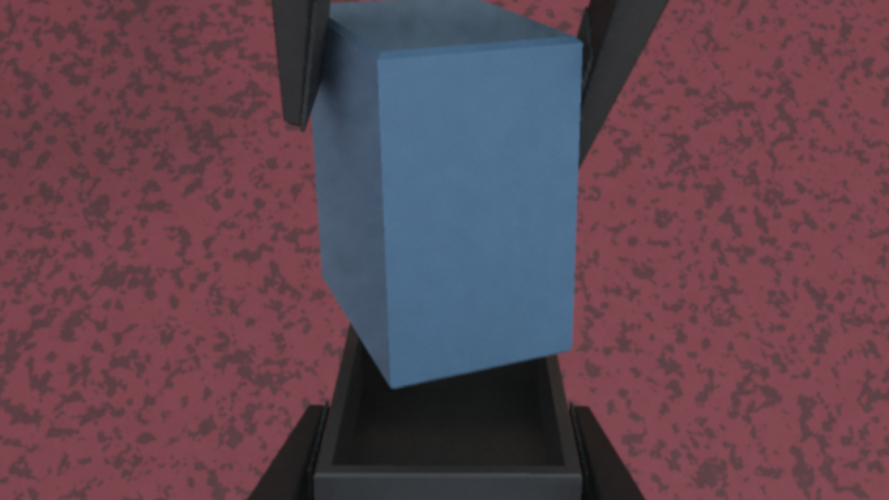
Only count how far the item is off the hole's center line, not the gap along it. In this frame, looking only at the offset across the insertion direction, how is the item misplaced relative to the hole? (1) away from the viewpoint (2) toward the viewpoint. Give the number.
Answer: 1
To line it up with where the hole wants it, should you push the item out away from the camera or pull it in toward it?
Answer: Pull in
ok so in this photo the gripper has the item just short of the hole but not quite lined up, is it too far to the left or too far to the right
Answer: too far to the left
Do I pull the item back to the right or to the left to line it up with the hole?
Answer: right
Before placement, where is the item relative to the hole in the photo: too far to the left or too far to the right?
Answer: It's too far to the left.
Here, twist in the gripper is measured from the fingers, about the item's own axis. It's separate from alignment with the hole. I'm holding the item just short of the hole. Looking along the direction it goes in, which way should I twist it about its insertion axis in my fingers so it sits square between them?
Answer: Clockwise
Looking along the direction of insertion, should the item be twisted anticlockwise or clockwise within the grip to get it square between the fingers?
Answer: clockwise
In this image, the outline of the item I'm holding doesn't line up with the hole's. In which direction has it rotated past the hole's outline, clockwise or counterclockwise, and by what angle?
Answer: Counterclockwise, 21°.
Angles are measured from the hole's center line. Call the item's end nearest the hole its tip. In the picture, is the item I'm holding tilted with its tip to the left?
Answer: No
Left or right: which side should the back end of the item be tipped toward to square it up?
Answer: Right
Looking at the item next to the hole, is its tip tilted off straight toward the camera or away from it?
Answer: Its tip is tilted off away from the camera.
